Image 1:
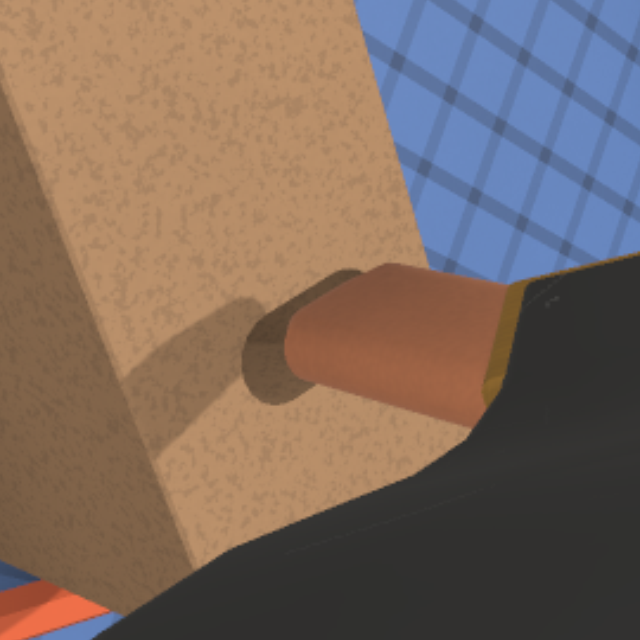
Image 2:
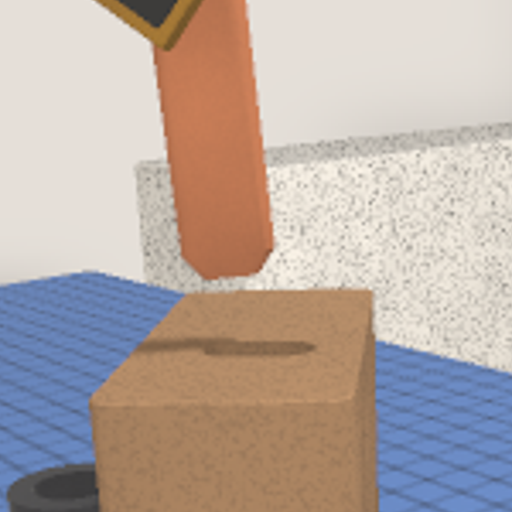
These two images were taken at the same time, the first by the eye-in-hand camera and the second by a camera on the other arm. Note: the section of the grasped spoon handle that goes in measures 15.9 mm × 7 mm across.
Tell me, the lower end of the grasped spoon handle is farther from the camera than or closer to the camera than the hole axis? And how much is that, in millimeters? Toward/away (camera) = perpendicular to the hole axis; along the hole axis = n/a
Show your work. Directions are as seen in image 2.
Image 2: leading end at [231, 276], hole at [258, 349]
Image 1: leading end at [328, 315], hole at [314, 335]
Let g be the gap along the axis, d the offset away from image 2's camera, and s the offset to the right in image 2
s ≈ -3.8 mm
In image 2 it looks 12.4 mm out along the axis: 0.97 g + 0.24 d = 12.4
In image 1 it looks 0.8 mm out along the axis: 0.65 g - 0.57 d + 0.5 s = 0.8
Solving: g = 10.9 mm, d = 7.7 mm
So: Farther, 7.7 mm

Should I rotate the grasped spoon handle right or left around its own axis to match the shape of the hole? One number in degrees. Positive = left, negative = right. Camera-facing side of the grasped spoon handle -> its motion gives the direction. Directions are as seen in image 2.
1

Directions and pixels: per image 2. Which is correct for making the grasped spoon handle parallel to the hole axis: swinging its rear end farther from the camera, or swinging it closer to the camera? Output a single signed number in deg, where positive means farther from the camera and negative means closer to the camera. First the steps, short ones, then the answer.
If it were straight, the grasped spoon handle would be seen about 80° from end-on
It's seen about 84° from end-on
Its rear end leans 84 - 80 = 4° farther from the camera, so its leading end points closer to the camera
So: -4

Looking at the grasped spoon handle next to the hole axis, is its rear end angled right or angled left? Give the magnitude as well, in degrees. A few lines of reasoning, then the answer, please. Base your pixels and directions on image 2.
Leading end at [231, 276]
30 mm back along its center line: [207, 89]
If it were straight, that would be at [219, 88]
The difference has a component of 12.2 px left
At about 6.25 px/mm, that's 12.2 / 6.25 = 2.0 mm
Its rear end leans asin(2.0 / 30) = 4° that way, so its leading end points right
So: Left, 4°

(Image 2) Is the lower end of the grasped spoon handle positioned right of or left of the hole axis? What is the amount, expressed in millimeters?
Left, 3.8 mm

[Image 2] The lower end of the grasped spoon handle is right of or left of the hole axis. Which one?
Left
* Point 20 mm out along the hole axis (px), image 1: [448, 369]
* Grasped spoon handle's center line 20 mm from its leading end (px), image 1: [461, 347]
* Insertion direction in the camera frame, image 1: [-0.78, -0.16, 0.61]
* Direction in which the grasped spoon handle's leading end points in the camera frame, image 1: [-0.72, -0.15, 0.68]
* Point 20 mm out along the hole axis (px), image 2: [251, 226]
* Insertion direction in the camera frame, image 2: [0.04, 0.94, 0.35]
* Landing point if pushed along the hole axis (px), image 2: [235, 339]
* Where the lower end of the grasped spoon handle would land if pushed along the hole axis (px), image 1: [257, 298]

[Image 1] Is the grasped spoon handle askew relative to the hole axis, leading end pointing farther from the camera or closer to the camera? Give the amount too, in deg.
Farther, 5°

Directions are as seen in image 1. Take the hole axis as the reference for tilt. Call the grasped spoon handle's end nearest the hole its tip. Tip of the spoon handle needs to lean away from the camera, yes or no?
No
